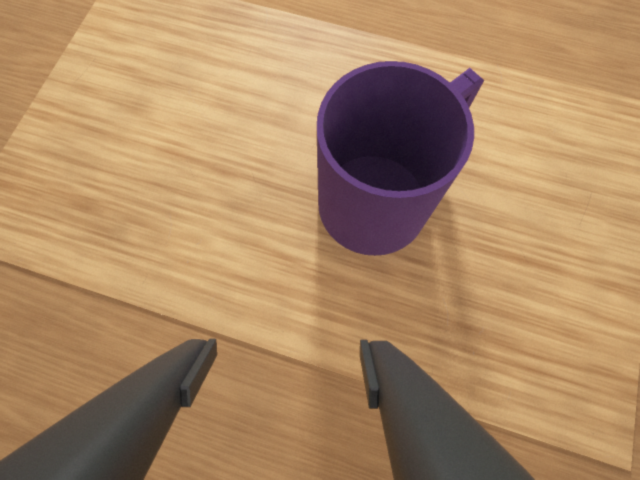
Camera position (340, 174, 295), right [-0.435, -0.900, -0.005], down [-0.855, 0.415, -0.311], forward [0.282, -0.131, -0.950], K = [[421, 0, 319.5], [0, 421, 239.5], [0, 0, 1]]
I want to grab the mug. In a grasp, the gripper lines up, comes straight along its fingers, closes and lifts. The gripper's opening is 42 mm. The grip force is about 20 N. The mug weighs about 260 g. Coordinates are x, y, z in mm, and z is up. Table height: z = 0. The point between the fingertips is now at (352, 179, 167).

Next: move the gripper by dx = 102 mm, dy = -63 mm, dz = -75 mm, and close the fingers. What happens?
It's held firmly, and lifts cleanly.

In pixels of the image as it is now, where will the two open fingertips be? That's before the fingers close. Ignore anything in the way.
(288, 134) and (364, 134)
